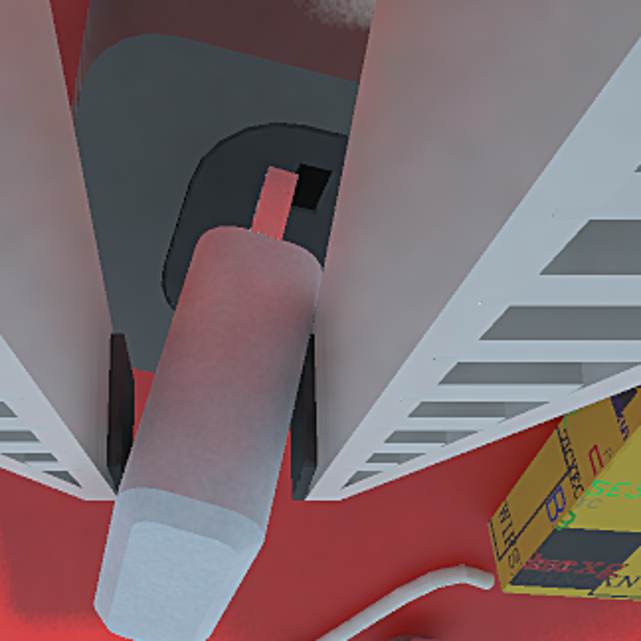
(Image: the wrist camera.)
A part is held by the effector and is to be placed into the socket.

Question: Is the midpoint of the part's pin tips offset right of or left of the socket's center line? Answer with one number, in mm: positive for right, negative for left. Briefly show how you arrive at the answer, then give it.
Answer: Tip at (259, 241), socket at (282, 248)
Gap along the axis ≈ 4.1 mm
Pushed straight in, it lands at (258, 222)
Its miss has a component of 21.8 px left
Scale that way ≈ 6.75 px/mm
Offset = 21.8 / 6.75 = 3.2 mm
Answer: -3.2

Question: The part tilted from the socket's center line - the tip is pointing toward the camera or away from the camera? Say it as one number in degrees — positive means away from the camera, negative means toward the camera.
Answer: -3

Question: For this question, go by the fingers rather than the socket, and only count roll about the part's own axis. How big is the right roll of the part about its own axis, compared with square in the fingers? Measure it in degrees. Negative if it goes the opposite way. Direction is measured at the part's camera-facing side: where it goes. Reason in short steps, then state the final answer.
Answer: Across its tip, its midline runs from (246, 237) to (273, 245)
Square in the fingers, that would run from (246, 239) to (273, 243)
So it's rolled about 11° right
Answer: +11

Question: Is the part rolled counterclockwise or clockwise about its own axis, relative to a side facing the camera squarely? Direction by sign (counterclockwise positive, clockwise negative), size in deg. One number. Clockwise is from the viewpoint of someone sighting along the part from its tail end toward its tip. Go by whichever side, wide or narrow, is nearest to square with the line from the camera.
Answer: -2

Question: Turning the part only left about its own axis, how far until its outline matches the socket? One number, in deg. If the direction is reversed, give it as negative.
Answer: -4

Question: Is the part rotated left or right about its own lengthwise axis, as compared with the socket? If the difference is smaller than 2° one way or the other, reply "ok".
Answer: Left

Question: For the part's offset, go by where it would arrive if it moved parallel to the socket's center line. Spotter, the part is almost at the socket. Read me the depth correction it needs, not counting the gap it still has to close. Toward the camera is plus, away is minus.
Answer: -5.3 mm

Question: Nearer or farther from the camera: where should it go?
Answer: farther
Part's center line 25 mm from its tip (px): (222, 378)
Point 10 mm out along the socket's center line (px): (286, 295)
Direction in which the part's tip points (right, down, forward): [0.23, -0.85, 0.48]
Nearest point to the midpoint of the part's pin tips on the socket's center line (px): (284, 267)
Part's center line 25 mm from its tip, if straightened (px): (267, 372)
